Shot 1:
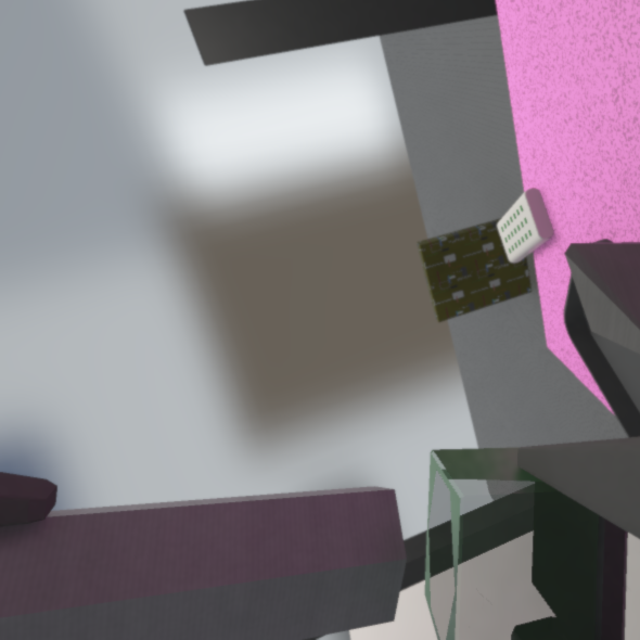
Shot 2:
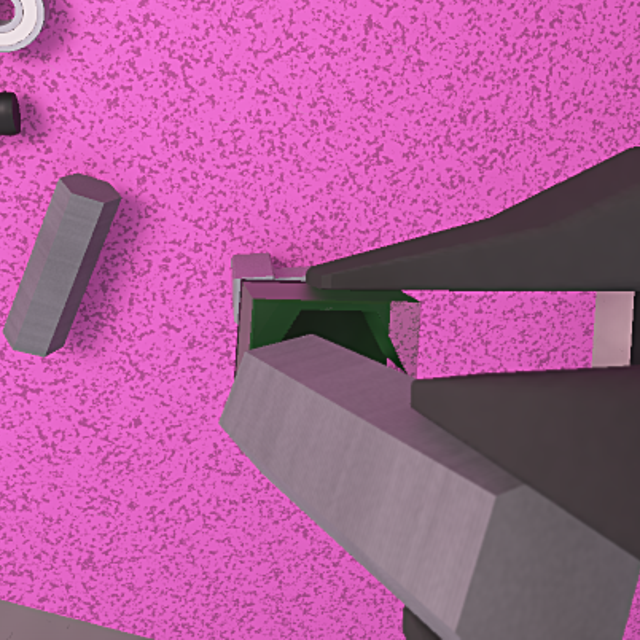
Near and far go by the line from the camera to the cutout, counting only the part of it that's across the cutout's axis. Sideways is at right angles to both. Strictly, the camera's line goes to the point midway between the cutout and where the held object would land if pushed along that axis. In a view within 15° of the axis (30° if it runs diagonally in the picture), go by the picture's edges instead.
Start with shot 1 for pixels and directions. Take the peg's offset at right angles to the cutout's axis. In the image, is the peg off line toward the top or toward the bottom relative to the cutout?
Toward the top
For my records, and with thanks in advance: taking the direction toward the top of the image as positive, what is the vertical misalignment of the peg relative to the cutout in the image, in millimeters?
+1 mm
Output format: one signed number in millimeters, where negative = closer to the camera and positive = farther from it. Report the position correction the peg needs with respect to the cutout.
-9
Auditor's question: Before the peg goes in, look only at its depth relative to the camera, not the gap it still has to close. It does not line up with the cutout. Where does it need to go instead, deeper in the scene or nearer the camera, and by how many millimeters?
Nearer the camera, 9 mm
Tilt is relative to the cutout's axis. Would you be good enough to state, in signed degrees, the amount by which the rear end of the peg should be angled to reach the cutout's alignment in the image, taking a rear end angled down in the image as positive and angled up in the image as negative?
-3°
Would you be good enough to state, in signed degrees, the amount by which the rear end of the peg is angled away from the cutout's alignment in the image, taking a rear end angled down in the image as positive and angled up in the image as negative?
+3°
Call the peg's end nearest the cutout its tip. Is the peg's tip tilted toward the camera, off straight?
No.
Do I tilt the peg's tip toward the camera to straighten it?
Yes.
